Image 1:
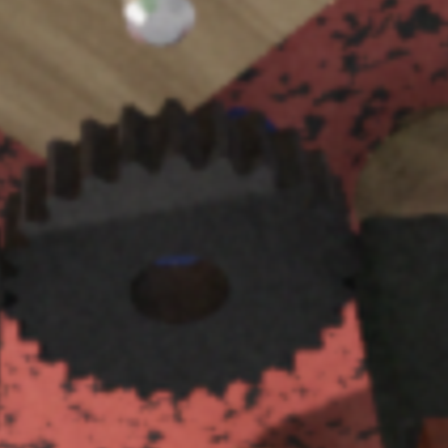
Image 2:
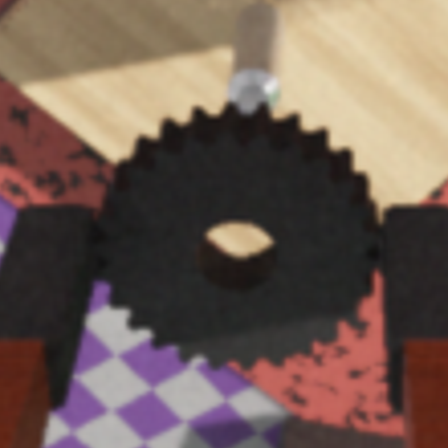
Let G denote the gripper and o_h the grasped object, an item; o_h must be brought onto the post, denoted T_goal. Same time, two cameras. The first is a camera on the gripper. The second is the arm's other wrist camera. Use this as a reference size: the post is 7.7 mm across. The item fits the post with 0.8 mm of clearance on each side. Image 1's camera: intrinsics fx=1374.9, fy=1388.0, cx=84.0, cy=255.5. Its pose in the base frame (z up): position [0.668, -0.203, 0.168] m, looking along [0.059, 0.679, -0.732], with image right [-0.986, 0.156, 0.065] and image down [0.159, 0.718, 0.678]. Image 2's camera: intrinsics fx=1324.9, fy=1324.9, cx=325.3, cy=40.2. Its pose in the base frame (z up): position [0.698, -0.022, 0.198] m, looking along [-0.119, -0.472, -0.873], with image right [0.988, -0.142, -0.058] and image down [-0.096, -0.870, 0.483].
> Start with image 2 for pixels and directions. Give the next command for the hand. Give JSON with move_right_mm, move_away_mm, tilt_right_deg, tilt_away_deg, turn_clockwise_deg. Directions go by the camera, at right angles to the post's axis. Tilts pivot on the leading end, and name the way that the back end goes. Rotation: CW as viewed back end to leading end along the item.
{"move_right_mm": -0.1, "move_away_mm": 0.1, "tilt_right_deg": 0, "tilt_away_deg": 0, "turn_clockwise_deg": 0}

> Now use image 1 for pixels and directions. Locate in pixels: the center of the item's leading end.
(175, 232)

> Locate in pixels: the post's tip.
(160, 27)

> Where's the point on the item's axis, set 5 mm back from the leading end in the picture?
(178, 270)

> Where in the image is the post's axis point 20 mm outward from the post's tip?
(169, 149)

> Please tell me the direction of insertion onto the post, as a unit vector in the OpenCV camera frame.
[-0.01, -0.72, 0.69]

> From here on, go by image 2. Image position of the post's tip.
(253, 98)

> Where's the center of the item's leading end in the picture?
(240, 221)

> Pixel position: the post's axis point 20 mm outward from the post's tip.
(245, 172)

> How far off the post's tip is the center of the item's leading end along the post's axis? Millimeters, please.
31.6 mm

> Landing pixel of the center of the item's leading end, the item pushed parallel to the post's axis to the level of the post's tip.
(253, 97)

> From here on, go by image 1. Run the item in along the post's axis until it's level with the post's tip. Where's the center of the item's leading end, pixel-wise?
(160, 28)
